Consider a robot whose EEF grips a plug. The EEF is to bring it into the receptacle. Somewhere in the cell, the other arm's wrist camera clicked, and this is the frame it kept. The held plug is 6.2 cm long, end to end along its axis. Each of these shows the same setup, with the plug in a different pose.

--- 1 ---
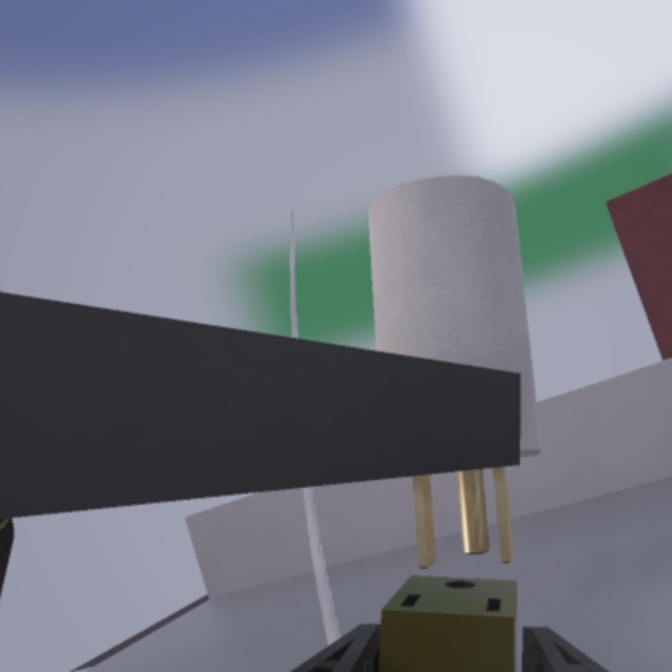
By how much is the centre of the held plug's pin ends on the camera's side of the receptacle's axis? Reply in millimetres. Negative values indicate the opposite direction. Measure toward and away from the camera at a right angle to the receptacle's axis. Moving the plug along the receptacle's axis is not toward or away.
-1.4
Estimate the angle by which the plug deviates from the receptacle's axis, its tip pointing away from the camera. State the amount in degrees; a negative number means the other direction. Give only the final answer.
-4
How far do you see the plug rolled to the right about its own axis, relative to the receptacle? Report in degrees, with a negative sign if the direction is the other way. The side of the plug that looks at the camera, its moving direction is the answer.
-3
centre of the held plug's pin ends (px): (472, 558)
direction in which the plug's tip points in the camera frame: [0.09, 0.98, -0.19]

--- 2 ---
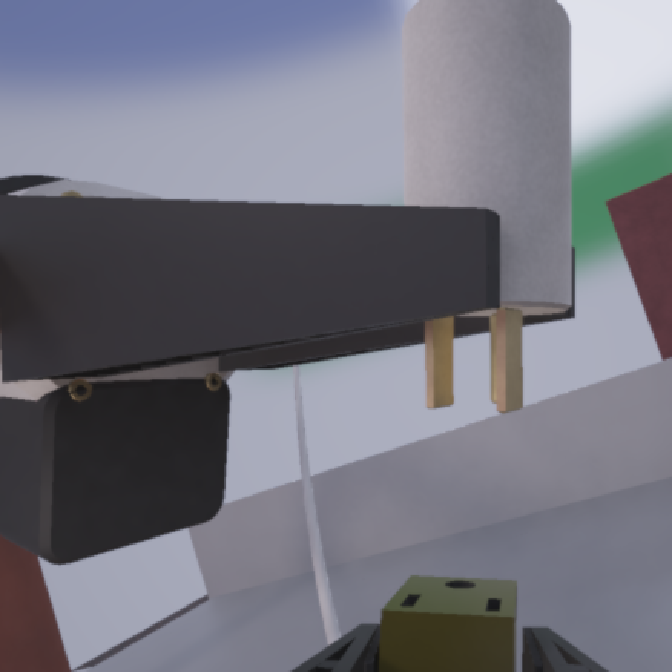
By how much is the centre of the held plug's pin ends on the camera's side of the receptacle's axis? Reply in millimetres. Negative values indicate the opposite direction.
0.3
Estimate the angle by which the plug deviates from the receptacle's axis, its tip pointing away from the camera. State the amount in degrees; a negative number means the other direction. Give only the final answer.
9
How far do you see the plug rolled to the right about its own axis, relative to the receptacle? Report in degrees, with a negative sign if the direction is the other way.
-23
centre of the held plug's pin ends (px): (488, 406)
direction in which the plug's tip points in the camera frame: [0.01, 1.00, 0.04]
